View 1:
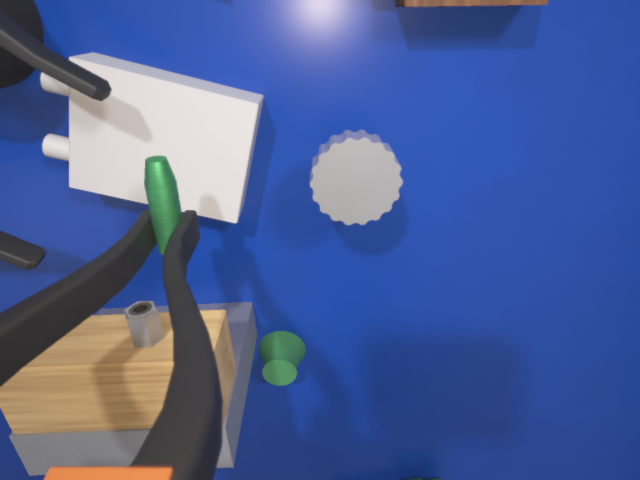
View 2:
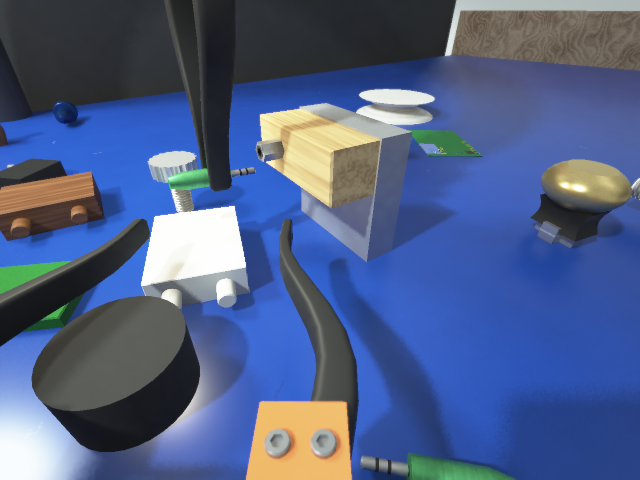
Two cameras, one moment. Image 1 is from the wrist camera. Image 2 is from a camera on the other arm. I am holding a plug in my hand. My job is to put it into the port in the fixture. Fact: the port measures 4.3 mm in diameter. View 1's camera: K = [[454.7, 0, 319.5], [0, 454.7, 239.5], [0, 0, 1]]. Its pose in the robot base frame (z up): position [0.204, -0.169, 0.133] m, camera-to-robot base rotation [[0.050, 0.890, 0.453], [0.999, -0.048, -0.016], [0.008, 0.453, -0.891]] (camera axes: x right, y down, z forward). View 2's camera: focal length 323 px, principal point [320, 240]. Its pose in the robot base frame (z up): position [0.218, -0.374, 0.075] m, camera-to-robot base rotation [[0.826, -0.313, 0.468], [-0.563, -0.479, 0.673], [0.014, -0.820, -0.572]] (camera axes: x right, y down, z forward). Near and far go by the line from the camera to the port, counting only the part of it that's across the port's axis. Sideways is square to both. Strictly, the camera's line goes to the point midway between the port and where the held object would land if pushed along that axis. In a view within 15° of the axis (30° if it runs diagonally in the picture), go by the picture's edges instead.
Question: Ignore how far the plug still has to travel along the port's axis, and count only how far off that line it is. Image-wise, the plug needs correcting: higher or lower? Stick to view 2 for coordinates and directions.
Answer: Higher
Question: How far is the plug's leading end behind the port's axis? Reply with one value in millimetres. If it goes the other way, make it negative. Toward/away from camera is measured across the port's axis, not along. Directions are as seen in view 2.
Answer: 12.9
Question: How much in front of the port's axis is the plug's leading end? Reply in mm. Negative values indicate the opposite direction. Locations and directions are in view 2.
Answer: -12.9
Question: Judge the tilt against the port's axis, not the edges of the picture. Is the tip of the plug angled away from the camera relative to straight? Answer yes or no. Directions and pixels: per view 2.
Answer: no
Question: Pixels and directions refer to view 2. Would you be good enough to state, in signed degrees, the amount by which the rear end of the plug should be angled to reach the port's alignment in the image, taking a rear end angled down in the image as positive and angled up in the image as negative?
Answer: +4°
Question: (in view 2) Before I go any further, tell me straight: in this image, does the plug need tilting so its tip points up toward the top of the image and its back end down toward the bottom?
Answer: Yes
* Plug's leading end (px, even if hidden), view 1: [179, 284]
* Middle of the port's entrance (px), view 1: [140, 308]
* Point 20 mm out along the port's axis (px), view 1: [124, 251]
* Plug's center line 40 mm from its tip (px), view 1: [158, 170]
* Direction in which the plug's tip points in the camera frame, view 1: [0.00, 0.87, 0.50]
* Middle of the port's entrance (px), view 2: [259, 152]
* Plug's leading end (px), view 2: [254, 170]
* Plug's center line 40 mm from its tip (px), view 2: [176, 182]
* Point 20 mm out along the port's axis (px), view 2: [221, 160]
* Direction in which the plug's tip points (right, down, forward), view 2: [0.85, -0.24, 0.46]
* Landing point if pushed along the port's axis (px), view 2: [254, 170]
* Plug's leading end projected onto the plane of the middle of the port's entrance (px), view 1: [179, 285]
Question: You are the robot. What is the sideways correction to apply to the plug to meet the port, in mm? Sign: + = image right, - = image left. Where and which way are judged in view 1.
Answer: -13.1 mm
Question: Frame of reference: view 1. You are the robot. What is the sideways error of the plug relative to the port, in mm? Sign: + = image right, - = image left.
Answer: +13.1 mm
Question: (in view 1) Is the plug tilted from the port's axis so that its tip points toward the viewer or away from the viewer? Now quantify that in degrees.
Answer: Away, 4°
